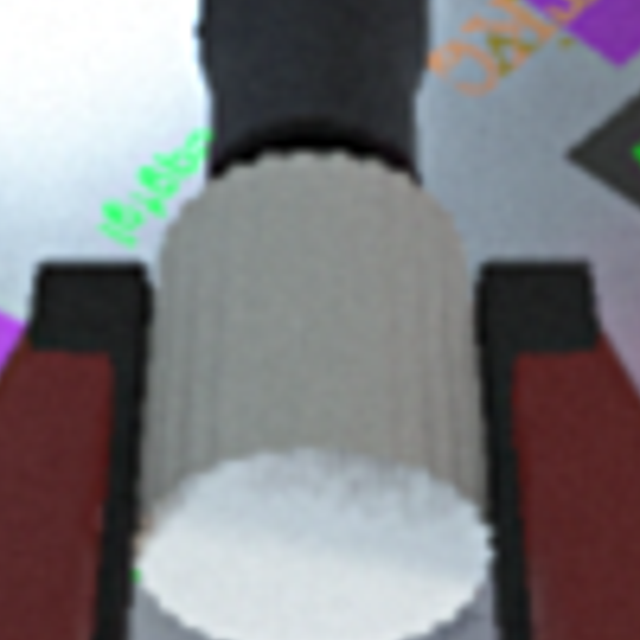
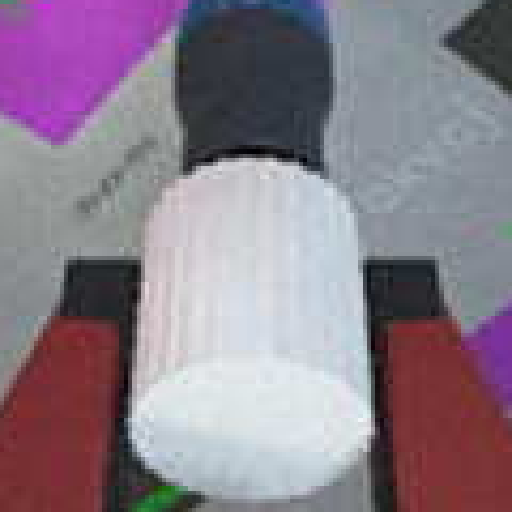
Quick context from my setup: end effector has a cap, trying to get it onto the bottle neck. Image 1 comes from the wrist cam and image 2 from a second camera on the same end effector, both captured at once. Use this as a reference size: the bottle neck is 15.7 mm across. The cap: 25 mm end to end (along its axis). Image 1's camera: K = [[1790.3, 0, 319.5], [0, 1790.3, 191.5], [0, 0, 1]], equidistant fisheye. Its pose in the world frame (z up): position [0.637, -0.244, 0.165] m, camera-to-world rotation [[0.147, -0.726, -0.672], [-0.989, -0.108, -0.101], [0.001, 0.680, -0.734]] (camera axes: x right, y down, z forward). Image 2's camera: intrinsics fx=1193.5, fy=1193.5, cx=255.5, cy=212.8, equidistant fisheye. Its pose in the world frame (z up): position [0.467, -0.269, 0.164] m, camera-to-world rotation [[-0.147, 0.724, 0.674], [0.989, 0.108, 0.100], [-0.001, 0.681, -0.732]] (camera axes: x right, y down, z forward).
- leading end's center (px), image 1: (312, 269)
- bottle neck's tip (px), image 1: (312, 201)
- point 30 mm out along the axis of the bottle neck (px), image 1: (311, 544)
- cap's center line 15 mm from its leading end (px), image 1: (312, 437)
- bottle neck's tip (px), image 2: (253, 199)
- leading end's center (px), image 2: (252, 237)
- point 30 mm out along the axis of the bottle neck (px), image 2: (252, 429)
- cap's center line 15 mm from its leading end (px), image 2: (251, 351)
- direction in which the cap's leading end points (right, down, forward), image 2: [0.00, -0.68, 0.73]
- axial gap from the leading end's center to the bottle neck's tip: 6.3 mm
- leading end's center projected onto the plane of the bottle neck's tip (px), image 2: (252, 196)
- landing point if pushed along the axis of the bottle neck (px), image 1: (312, 206)
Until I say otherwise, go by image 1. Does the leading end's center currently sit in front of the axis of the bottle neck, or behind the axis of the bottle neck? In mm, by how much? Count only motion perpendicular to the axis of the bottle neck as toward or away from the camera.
0.5 mm behind
